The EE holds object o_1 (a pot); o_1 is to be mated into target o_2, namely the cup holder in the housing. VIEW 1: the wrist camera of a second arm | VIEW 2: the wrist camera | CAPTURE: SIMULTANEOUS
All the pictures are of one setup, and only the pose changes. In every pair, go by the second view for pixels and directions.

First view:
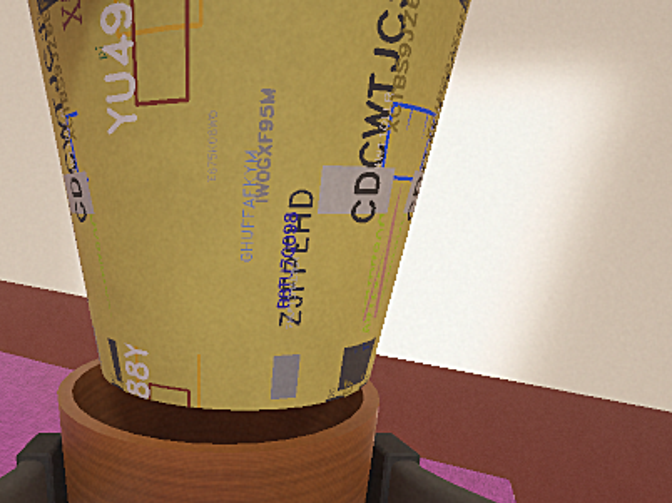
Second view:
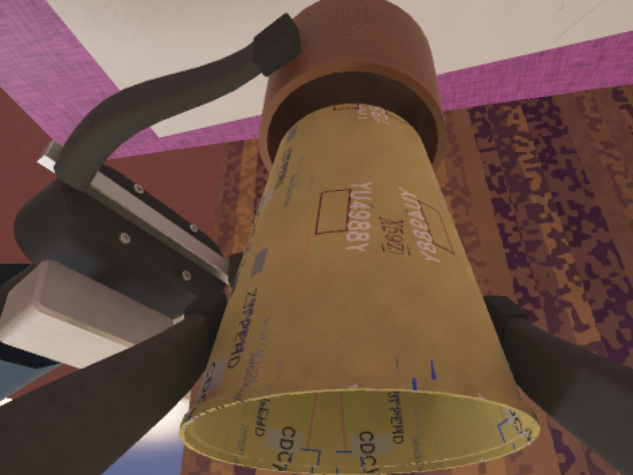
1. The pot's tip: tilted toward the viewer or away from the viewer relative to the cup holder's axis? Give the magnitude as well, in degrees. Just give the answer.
0.7° away
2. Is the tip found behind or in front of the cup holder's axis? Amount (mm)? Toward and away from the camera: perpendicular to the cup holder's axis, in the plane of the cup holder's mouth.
4 mm behind
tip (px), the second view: (350, 170)
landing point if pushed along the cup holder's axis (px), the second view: (350, 160)
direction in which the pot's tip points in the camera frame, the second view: [0.00, -0.82, 0.57]
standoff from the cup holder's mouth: 5 mm

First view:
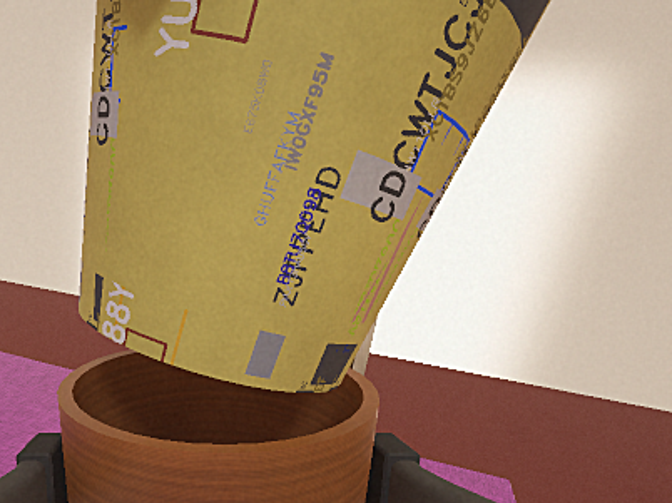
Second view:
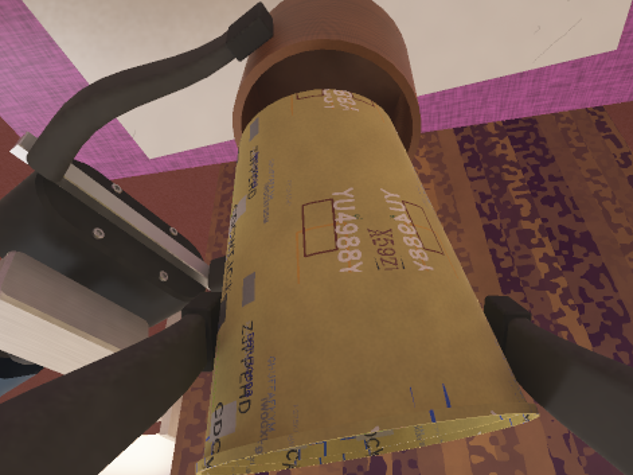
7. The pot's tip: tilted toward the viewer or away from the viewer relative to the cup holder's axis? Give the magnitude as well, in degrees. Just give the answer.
11.5° toward
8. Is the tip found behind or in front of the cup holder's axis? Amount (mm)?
0 mm
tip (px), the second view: (318, 155)
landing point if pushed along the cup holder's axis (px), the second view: (319, 137)
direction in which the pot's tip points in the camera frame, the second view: [-0.15, -0.88, 0.44]
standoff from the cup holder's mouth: 10 mm

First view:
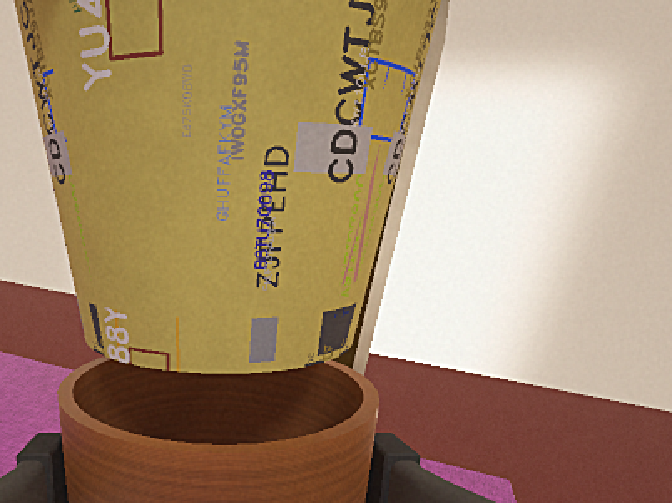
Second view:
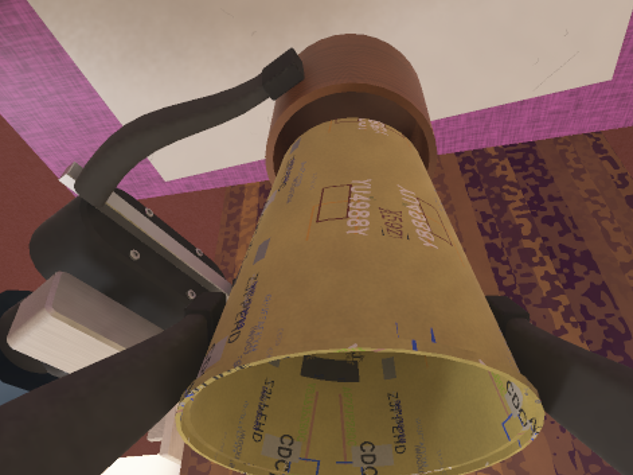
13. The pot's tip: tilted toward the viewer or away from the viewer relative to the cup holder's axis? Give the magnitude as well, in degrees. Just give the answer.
0.0°
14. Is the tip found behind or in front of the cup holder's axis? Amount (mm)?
0 mm
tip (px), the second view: (351, 184)
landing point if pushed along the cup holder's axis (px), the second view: (350, 167)
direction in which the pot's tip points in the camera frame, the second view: [0.00, -0.75, 0.66]
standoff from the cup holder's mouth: 11 mm

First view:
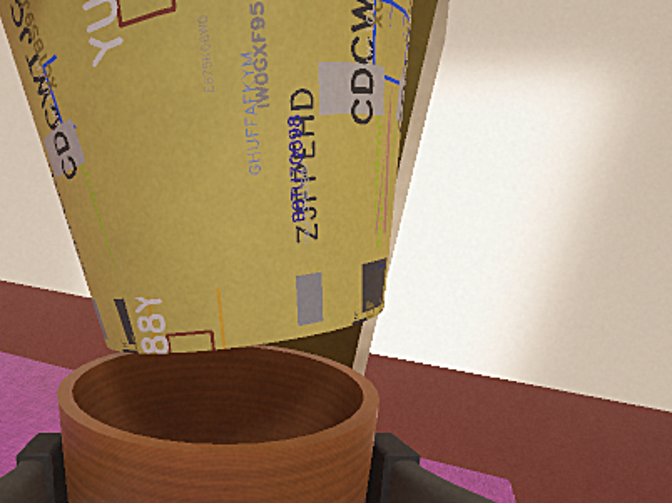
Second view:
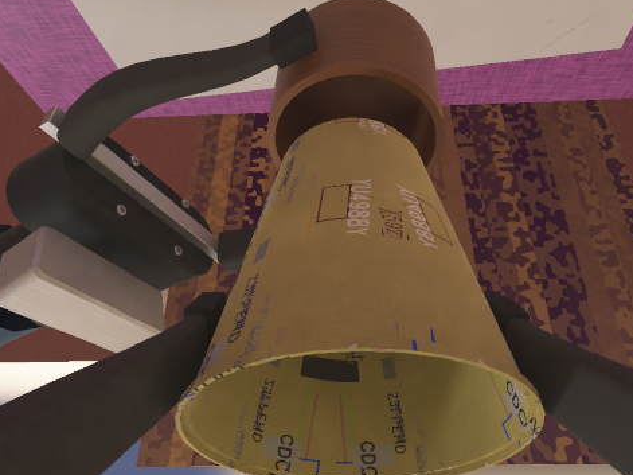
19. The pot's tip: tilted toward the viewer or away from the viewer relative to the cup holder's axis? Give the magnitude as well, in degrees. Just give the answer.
10.0° away
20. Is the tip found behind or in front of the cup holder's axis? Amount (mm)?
5 mm behind
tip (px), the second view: (351, 184)
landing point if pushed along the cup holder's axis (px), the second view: (352, 158)
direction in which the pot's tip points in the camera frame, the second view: [0.00, -0.75, 0.66]
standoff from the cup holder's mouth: 14 mm

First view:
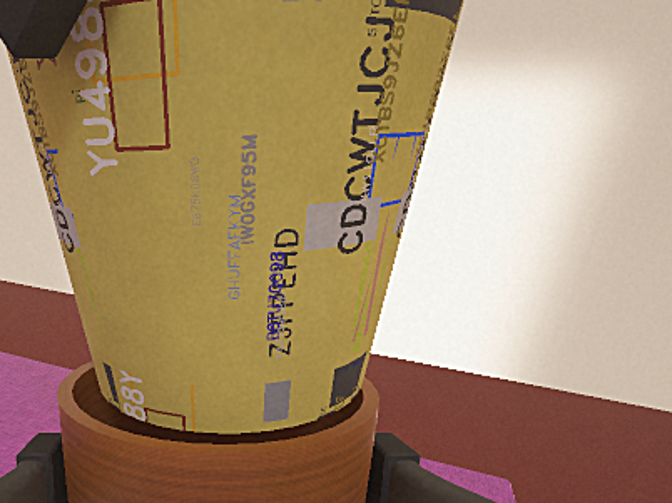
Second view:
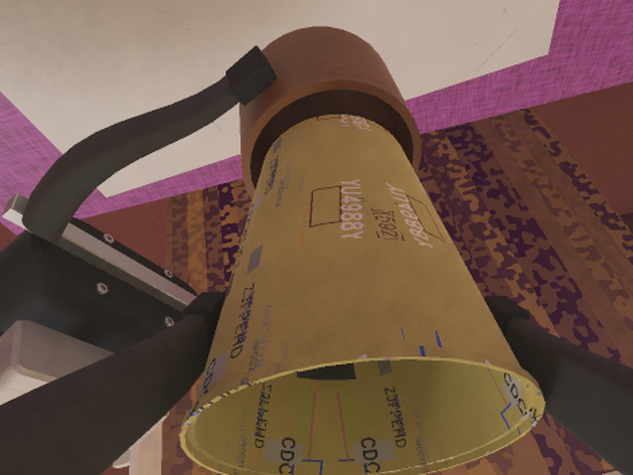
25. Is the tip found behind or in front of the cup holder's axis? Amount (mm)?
3 mm behind
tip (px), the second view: (335, 181)
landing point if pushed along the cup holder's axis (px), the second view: (333, 175)
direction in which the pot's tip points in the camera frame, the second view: [-0.08, -0.77, 0.63]
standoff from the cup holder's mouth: 3 mm
